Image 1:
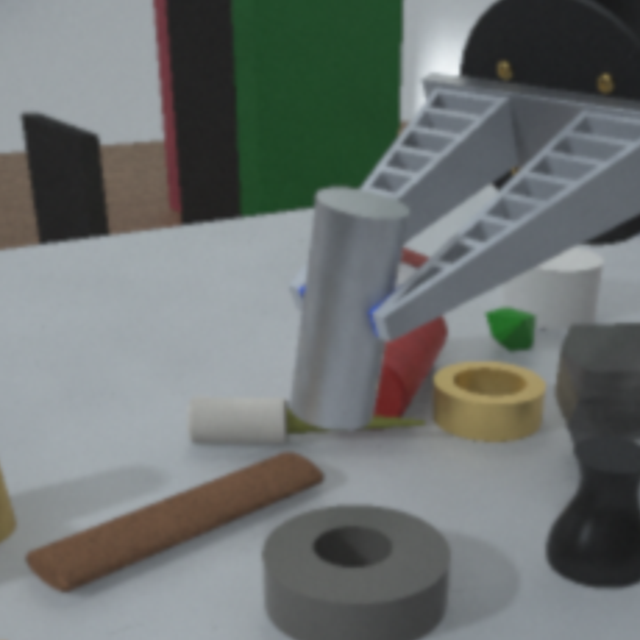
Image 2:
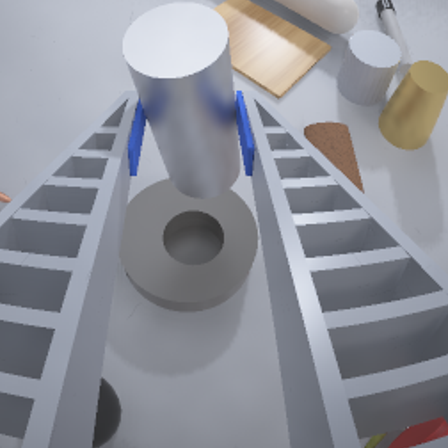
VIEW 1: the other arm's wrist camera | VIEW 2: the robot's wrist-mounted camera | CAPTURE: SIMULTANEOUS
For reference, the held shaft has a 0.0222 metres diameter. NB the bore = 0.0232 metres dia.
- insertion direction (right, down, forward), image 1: [-0.04, 0.86, 0.50]
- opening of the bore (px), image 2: [193, 237]

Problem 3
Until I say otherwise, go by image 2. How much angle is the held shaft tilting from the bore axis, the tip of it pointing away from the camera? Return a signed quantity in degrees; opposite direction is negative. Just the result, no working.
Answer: +3.6

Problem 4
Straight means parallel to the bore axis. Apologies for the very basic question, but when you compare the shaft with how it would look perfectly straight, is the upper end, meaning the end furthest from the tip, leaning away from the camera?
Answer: No

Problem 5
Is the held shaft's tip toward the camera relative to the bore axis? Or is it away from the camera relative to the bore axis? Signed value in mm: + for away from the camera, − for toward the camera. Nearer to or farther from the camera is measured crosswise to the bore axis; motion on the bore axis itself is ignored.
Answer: +6
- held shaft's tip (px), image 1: [331, 409]
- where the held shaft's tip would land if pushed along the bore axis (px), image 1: [331, 549]
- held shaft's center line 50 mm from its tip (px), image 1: [360, 223]
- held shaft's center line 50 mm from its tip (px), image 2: [178, 53]

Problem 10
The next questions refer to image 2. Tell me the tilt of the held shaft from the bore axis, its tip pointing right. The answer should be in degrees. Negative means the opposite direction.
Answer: +7.6

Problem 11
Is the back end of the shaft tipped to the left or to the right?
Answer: left
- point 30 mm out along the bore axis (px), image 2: [193, 202]
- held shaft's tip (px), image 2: [204, 165]
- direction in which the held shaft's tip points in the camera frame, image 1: [-0.18, 0.83, 0.53]
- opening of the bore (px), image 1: [353, 546]
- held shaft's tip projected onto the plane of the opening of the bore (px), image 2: [201, 224]
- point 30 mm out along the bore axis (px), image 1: [354, 452]

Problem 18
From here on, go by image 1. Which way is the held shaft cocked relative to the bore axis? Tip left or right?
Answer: left

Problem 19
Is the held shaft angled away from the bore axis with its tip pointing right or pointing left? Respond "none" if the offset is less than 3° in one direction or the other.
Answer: left
